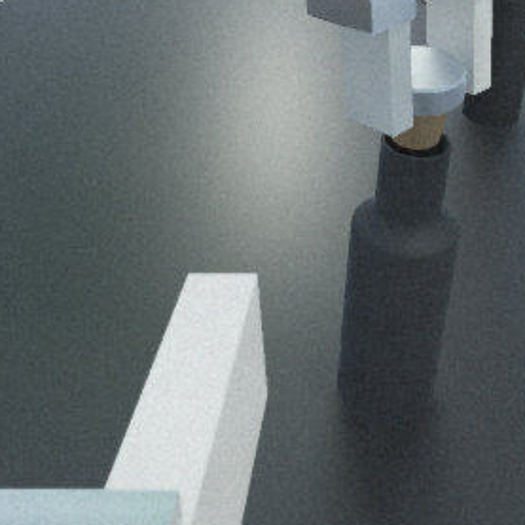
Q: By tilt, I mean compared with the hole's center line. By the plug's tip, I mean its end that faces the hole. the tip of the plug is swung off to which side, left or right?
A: right

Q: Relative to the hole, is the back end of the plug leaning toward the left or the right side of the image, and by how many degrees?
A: Toward the left side, 2 degrees

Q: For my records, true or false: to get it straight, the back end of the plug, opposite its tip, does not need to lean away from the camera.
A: False

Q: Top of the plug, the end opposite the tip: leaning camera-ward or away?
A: Camera-ward
